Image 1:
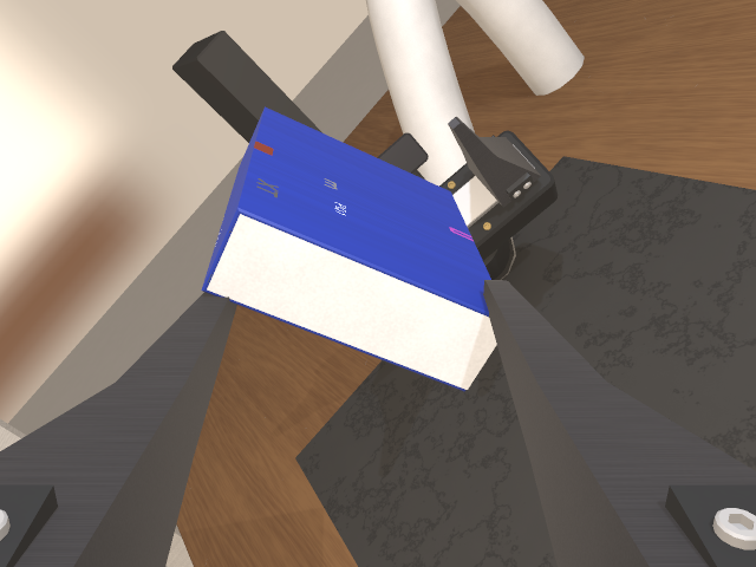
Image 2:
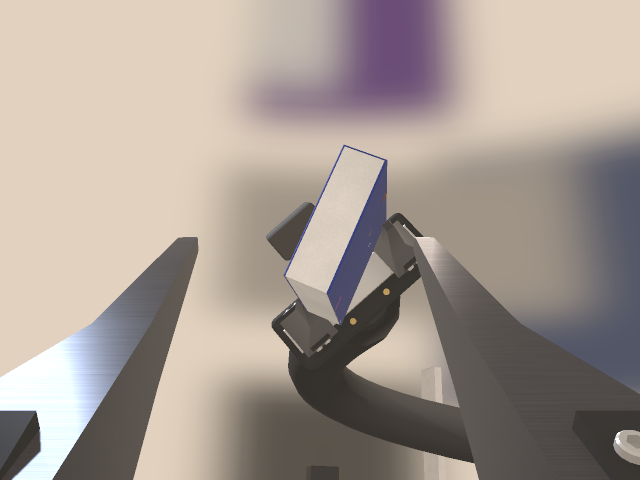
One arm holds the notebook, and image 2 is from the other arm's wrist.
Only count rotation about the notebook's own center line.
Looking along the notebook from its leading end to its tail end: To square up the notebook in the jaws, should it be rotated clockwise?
yes

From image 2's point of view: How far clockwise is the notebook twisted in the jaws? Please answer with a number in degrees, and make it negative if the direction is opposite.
-26

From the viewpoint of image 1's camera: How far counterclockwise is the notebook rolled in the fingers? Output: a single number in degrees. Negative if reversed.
-26

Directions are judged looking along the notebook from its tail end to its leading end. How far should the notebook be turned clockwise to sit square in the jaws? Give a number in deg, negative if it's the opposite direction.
-26
